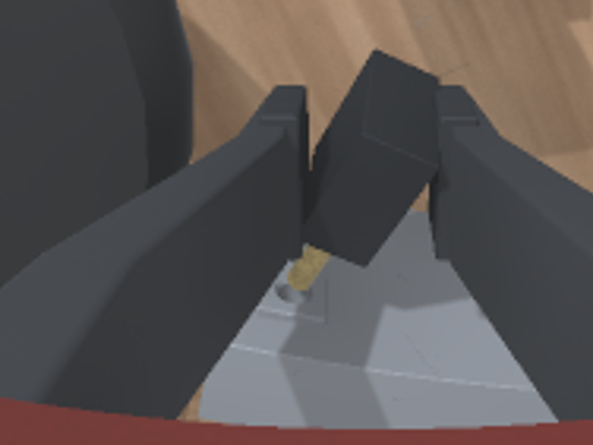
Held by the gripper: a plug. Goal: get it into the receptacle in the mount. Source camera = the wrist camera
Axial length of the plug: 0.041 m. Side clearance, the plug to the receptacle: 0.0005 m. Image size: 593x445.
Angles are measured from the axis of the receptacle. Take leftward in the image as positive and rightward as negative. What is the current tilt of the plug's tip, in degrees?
14°
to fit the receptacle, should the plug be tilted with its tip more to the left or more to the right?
right
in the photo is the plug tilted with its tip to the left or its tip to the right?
left
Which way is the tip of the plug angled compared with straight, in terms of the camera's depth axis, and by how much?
Away from the camera, 9°
